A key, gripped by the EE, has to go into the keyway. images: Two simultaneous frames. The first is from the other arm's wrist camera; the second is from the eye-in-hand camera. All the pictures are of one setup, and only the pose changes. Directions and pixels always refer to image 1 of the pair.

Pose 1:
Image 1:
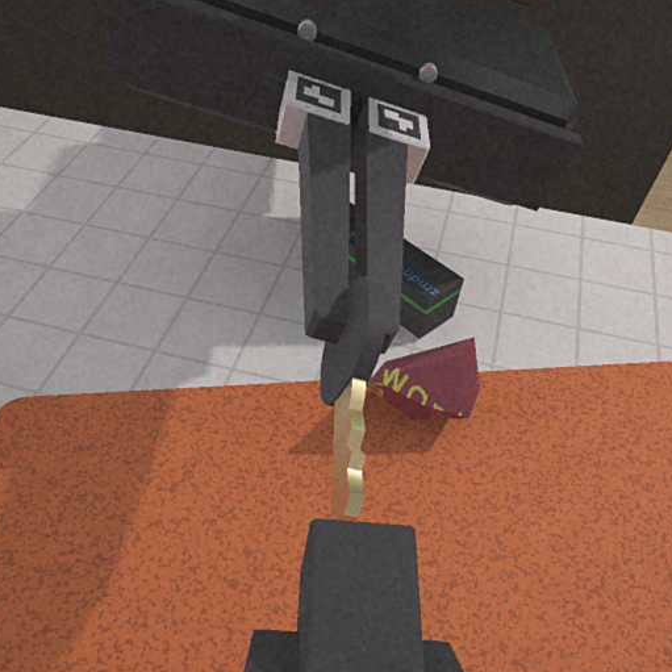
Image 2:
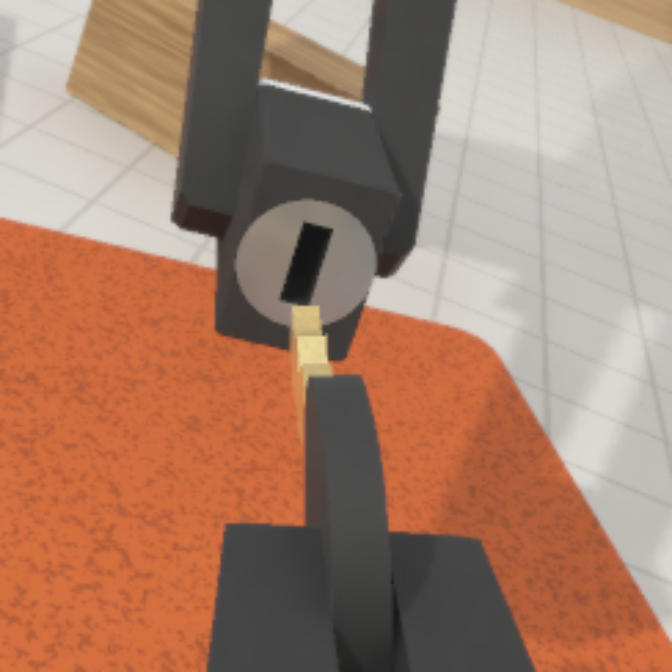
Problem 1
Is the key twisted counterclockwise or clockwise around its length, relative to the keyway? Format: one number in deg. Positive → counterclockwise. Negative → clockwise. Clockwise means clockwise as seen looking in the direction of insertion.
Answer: 15.7
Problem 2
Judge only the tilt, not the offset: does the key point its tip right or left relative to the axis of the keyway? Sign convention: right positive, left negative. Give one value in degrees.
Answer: -0.5
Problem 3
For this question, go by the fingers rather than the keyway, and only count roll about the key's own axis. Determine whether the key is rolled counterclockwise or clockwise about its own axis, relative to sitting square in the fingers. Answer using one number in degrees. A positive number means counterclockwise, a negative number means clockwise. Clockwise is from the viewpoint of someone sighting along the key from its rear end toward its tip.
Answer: 5.2
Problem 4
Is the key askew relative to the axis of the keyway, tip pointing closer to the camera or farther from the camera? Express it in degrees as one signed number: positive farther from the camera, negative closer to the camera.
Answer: 3.3
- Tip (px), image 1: (347, 519)
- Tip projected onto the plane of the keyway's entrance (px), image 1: (347, 561)

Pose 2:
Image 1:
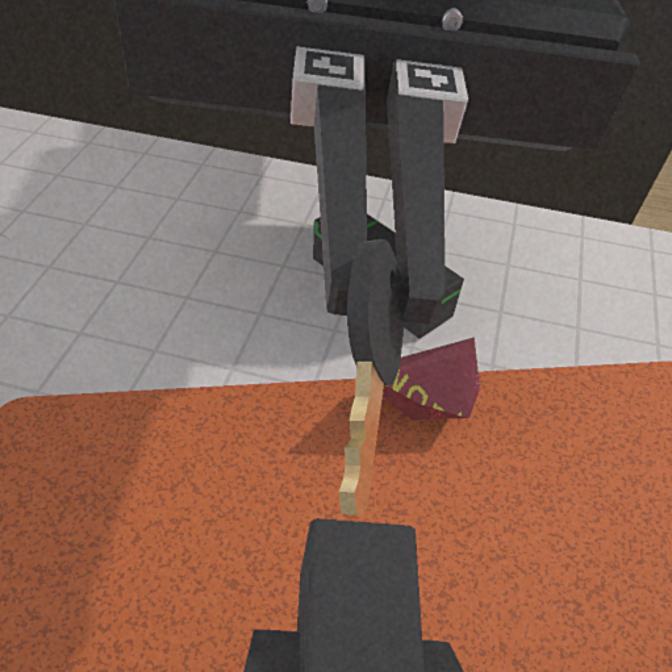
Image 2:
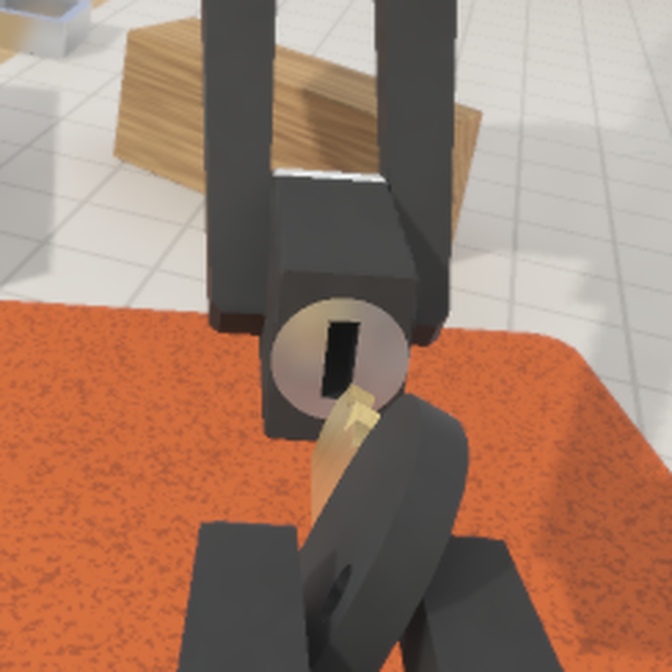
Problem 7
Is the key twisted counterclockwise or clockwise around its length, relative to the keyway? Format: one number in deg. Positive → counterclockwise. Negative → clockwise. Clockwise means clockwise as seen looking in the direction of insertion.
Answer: -24.1
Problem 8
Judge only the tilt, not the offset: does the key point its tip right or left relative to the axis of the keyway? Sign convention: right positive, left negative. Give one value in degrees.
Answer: -7.4
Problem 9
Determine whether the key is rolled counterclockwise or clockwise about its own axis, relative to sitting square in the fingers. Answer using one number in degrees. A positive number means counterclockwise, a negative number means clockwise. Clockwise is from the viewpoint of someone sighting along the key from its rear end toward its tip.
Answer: -24.8
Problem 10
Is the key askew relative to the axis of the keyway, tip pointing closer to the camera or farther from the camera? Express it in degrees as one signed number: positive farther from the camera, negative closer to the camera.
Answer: 15.2
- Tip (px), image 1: (351, 516)
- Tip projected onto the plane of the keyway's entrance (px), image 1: (350, 557)

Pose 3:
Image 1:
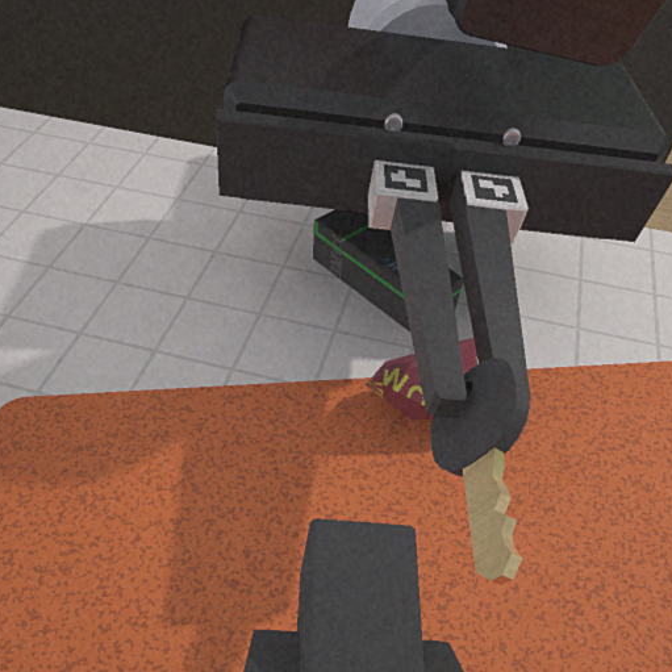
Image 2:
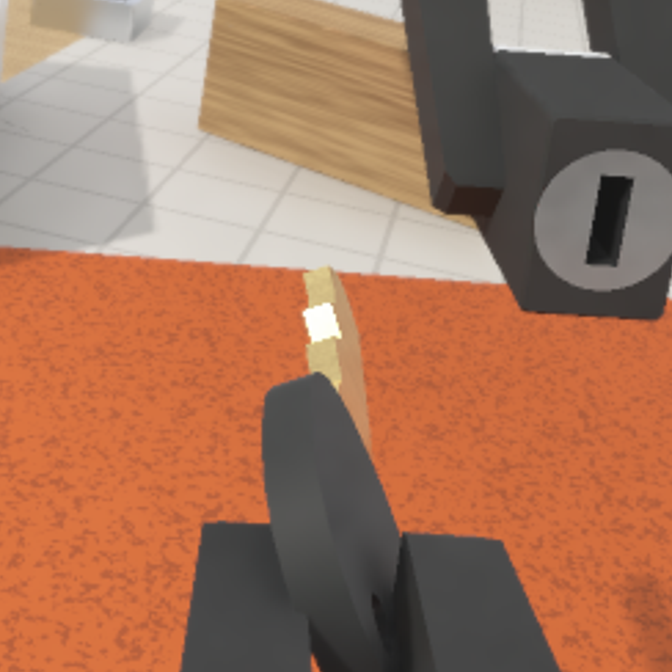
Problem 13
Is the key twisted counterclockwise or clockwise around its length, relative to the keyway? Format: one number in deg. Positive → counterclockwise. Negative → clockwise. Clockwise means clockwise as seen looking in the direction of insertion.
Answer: 27.2
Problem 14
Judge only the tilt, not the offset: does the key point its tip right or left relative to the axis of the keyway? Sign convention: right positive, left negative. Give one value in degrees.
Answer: 0.0
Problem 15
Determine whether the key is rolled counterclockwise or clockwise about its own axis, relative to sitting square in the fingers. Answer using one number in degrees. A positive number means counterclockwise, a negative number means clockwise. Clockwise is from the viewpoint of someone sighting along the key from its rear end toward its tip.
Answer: 27.3
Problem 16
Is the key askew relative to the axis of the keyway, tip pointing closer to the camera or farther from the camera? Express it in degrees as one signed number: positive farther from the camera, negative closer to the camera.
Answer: -6.0
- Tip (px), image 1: (501, 580)
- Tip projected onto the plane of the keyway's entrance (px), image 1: (502, 584)

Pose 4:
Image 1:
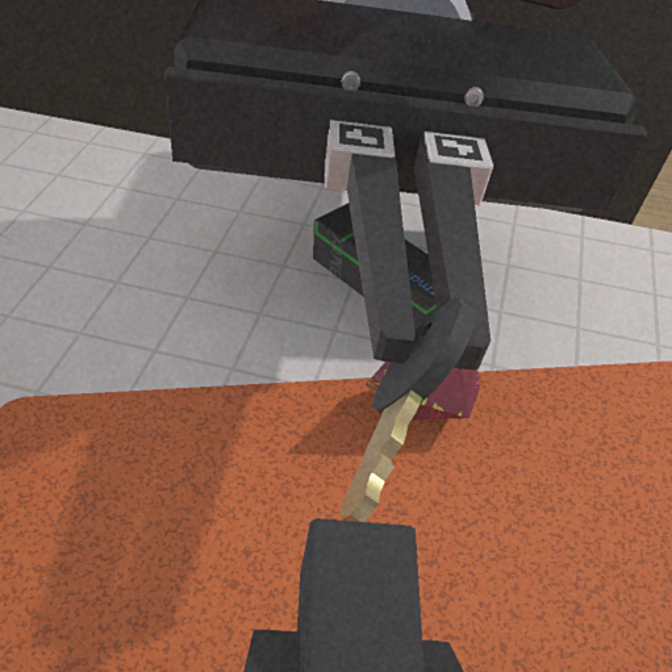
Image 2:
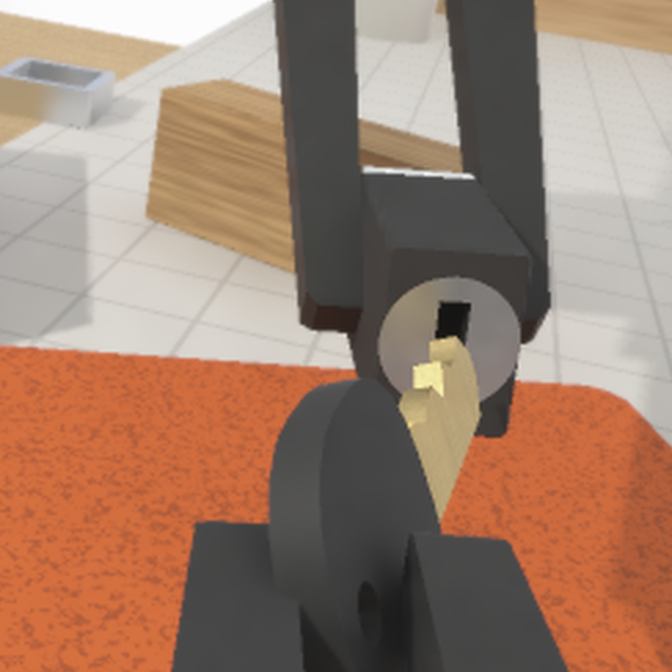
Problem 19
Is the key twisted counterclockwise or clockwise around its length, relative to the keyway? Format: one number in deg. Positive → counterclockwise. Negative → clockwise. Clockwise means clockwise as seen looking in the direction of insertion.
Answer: 23.9
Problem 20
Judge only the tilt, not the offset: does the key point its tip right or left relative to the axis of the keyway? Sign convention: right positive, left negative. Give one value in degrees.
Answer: -20.3
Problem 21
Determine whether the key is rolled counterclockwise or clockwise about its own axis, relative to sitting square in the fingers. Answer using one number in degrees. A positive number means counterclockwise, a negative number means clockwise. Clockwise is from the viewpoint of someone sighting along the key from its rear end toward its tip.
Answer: 23.8
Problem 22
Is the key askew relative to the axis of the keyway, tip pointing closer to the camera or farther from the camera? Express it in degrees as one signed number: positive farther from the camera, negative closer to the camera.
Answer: -2.3
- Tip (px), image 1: (352, 521)
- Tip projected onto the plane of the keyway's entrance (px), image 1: (352, 551)
